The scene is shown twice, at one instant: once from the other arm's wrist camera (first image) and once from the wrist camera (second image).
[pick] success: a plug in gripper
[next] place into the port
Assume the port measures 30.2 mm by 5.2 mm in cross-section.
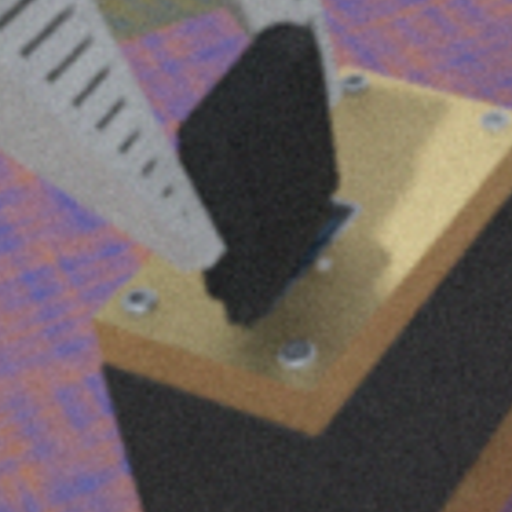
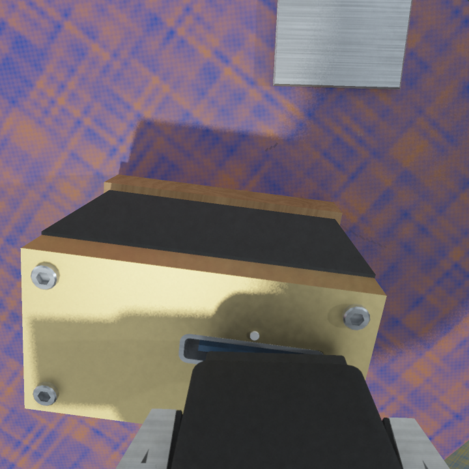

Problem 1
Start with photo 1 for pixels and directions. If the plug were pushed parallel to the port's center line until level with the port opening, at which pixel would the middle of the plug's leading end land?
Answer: [282, 276]
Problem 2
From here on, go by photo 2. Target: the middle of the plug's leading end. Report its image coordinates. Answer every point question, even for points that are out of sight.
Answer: [275, 362]
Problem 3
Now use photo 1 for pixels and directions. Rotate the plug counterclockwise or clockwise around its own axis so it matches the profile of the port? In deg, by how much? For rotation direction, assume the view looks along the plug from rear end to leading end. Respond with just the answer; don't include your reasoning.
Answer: clockwise, 6°
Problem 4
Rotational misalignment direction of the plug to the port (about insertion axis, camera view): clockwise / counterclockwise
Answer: counterclockwise
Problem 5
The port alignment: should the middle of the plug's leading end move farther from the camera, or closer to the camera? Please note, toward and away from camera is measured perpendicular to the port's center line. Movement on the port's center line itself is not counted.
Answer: farther
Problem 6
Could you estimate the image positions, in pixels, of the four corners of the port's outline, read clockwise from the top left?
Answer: [331, 200], [357, 208], [259, 317], [232, 308]
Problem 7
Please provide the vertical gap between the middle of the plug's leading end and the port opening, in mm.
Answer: 1.9 mm
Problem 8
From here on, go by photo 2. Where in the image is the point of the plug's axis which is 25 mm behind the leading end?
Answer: [283, 450]
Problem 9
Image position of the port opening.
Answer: [251, 356]
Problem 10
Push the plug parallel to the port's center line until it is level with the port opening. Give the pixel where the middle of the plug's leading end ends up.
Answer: [274, 357]
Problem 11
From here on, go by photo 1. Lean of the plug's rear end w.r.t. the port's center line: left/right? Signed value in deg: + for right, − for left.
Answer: 0
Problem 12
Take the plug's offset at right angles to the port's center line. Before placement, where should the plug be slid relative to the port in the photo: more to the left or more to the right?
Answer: It should be slid more to the right.
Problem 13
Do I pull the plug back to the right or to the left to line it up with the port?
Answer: right
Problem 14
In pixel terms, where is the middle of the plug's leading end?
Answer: [281, 267]
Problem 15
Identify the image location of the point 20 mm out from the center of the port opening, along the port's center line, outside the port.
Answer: [281, 160]
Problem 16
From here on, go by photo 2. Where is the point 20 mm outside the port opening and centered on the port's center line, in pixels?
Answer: [251, 419]
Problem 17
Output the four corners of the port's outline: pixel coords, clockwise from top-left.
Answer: [185, 337], [320, 355], [316, 375], [183, 358]
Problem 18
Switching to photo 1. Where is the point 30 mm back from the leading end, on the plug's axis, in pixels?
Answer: [254, 116]
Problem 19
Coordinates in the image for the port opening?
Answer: [297, 256]
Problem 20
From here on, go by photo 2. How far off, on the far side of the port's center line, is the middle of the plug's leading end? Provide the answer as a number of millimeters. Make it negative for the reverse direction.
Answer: +0.4
